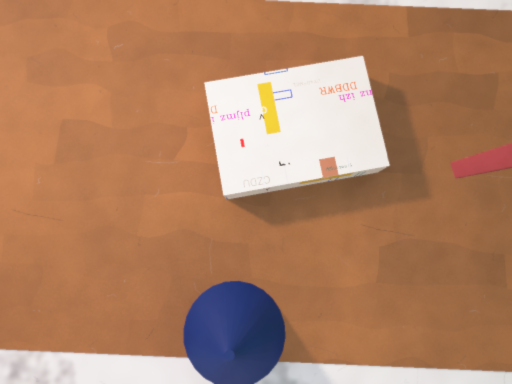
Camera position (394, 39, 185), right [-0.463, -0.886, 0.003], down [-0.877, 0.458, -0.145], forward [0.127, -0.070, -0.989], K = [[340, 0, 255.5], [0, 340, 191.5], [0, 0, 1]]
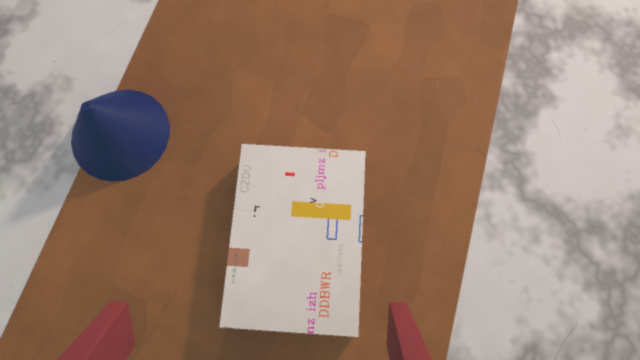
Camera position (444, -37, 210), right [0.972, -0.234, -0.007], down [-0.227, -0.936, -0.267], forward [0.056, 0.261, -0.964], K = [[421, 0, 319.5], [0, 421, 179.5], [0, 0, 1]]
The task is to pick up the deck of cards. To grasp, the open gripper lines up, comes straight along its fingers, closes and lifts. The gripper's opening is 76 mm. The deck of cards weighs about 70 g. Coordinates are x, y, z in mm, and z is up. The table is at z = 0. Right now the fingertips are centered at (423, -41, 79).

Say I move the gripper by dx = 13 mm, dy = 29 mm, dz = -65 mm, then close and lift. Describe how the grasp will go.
It's held firmly, and lifts cleanly.

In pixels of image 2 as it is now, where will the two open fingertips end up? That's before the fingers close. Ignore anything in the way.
(214, 244) and (377, 244)

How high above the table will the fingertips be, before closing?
14 mm

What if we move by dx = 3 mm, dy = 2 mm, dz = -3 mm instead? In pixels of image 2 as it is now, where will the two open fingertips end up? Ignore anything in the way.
(147, 314) and (395, 315)

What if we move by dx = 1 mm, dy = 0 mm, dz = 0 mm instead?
(134, 323) and (389, 323)

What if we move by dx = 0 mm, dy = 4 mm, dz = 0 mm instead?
(130, 309) and (383, 309)
